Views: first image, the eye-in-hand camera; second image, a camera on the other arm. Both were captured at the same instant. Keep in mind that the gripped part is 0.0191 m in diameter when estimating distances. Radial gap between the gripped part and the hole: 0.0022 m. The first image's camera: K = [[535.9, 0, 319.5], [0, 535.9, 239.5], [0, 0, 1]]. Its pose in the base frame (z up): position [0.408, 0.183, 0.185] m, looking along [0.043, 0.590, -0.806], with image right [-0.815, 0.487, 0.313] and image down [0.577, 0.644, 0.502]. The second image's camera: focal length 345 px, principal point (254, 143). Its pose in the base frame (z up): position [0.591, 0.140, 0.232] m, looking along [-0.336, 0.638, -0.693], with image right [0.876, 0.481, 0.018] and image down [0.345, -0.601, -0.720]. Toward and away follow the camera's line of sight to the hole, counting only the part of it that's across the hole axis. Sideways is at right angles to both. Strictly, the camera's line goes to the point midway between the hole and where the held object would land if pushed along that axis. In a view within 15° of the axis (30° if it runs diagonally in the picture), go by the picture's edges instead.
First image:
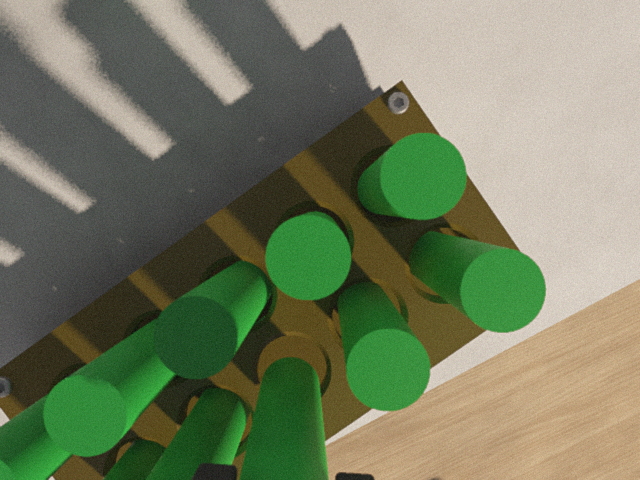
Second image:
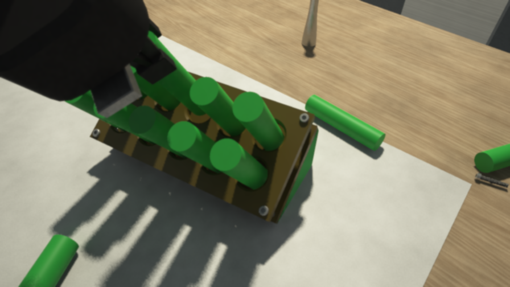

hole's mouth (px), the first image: (291, 371)
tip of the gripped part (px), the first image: (290, 385)
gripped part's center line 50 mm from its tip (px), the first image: (285, 456)
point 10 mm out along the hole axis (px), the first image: (289, 380)
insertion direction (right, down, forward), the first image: [0.01, -0.06, 1.00]
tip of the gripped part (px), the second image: (201, 104)
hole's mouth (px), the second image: (199, 108)
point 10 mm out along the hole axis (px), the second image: (194, 103)
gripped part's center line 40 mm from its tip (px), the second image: (177, 80)
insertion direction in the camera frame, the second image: [0.25, 0.27, 0.93]
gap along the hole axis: 3.8 mm
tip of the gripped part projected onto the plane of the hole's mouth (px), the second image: (203, 106)
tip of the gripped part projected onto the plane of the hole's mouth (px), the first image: (290, 381)

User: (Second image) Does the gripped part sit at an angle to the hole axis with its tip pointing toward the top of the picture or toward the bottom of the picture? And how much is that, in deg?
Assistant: down, 0.9°

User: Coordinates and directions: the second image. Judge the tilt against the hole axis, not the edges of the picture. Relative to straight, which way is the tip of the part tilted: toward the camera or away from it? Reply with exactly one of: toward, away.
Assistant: toward

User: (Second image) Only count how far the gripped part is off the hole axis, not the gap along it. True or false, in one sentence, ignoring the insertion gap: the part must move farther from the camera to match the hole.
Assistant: True, it must move farther from the camera.

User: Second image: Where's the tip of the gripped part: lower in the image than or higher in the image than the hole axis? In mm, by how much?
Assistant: higher, 3.3 mm

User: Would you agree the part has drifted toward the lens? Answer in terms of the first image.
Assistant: No
